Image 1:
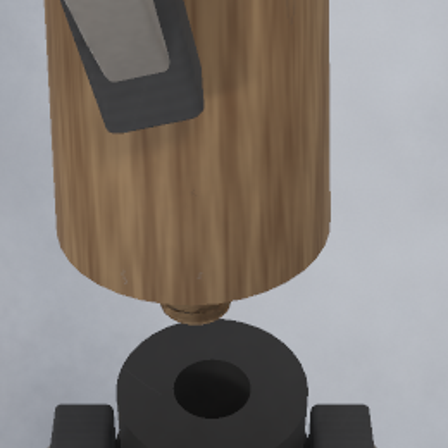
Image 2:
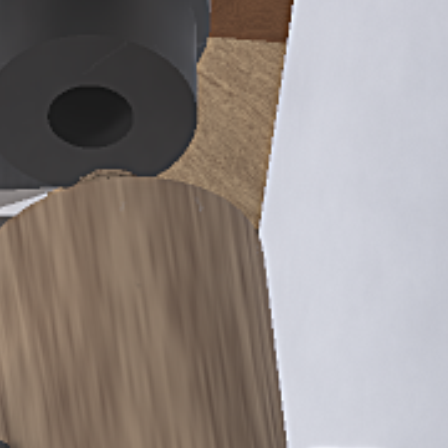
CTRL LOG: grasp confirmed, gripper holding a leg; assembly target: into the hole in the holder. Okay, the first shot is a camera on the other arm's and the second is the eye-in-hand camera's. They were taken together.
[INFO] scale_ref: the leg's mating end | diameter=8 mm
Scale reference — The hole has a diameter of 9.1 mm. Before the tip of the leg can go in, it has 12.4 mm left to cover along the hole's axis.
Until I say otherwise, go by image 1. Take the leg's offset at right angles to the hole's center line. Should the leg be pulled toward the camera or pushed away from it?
pulled
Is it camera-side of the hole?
No.
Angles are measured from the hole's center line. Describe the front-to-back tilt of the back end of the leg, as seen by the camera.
Leaning away from the camera
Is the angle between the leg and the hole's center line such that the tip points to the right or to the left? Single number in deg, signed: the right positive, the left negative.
1
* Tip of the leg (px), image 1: [196, 303]
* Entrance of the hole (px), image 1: [212, 388]
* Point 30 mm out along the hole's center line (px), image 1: [212, 193]
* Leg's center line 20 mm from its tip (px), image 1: [191, 147]
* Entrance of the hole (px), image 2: [90, 117]
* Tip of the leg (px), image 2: [107, 194]
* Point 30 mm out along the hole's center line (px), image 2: [83, 342]
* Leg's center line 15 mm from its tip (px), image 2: [123, 308]
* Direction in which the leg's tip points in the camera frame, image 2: [-0.10, -0.85, 0.52]
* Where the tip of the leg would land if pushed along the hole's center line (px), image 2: [109, 105]
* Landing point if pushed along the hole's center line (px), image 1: [197, 376]
